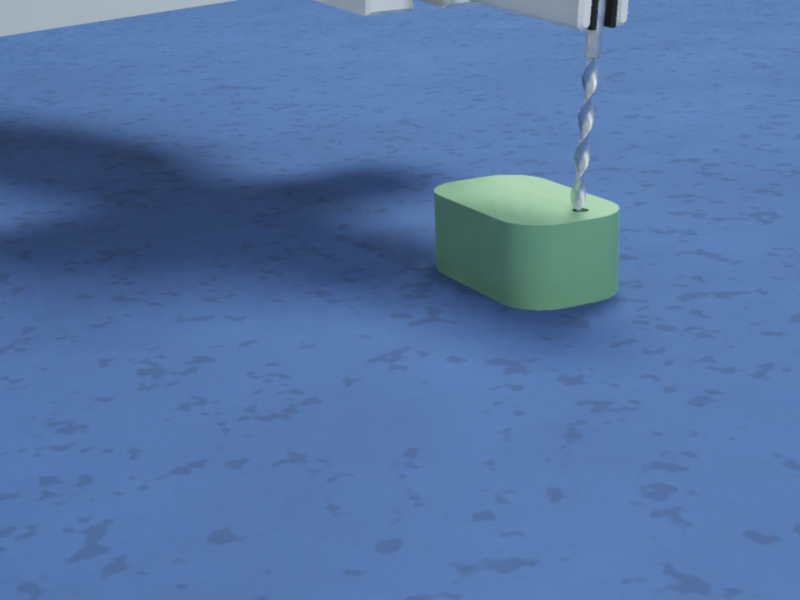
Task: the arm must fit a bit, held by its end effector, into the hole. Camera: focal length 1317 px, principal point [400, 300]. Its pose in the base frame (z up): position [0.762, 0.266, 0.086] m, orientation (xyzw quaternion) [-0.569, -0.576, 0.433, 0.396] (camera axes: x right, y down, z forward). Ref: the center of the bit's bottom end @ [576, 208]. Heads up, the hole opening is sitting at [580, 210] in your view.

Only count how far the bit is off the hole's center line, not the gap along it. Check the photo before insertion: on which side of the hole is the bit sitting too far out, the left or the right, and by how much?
The left, 0.8 mm
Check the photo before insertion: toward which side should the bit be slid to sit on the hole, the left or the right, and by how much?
The right, 0.8 mm
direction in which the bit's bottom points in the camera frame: [-0.06, 0.94, 0.32]
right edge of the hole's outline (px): [589, 210]
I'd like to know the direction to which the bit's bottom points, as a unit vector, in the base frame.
[-0.01, -0.09, -1.00]
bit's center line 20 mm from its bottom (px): [586, 112]
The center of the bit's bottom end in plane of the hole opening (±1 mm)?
yes
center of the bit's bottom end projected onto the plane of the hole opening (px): [576, 209]
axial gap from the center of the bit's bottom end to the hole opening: 0.2 mm
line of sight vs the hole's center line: 75.6°
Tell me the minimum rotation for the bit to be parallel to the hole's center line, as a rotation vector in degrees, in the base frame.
[5, -1, 0]
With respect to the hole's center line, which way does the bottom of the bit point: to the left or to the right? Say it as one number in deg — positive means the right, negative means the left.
-5.4
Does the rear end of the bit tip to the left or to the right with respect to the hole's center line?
right
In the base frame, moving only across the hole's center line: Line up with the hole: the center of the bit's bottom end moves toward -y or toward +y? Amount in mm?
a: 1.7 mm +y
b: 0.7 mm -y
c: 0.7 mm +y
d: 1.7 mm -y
c
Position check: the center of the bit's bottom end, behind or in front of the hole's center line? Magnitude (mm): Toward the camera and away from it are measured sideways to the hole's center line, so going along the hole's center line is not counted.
behind, 0.8 mm
